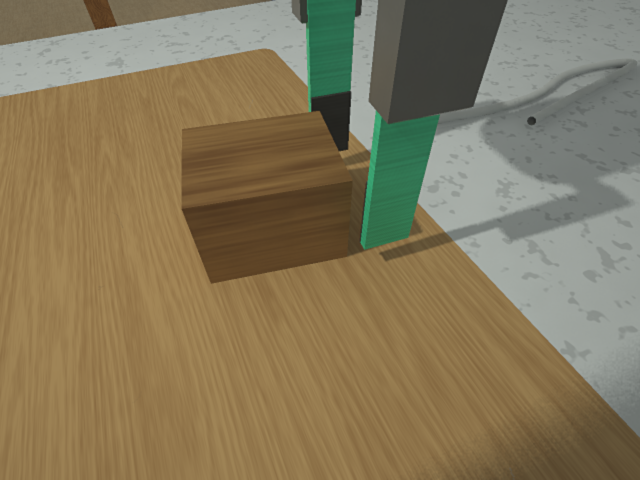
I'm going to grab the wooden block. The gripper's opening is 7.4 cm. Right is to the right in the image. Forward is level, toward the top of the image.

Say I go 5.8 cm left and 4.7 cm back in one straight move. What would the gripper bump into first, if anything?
The wooden block
